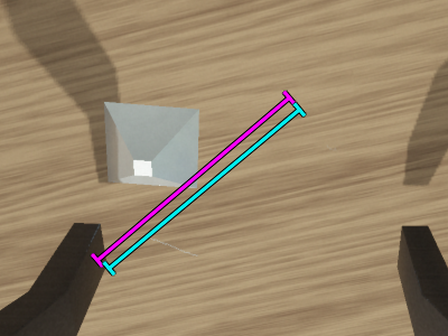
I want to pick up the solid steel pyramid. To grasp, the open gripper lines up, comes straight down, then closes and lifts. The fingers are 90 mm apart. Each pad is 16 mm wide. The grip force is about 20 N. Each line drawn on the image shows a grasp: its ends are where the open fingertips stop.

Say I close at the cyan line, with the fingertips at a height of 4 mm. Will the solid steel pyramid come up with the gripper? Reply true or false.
false
